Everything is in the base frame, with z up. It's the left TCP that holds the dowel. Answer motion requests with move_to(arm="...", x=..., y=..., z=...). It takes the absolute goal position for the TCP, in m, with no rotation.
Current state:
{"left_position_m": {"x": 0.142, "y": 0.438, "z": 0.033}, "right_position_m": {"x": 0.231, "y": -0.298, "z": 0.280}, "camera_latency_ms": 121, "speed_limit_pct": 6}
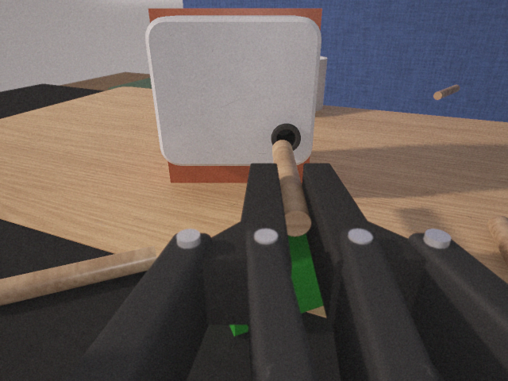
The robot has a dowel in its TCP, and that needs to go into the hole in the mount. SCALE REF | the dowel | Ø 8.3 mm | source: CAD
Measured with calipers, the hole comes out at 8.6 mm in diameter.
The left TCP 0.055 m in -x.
move_to(arm="left", x=0.087, y=0.438, z=0.033)
